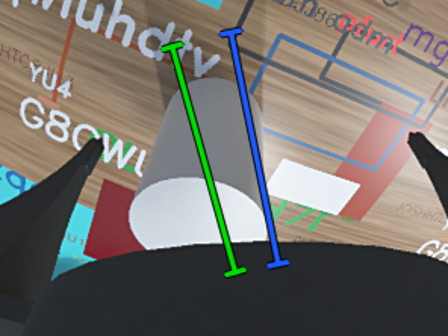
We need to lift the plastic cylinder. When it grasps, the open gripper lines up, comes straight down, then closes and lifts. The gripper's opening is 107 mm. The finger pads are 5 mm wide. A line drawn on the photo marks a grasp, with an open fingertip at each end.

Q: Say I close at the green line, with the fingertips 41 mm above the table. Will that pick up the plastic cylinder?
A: Yes.
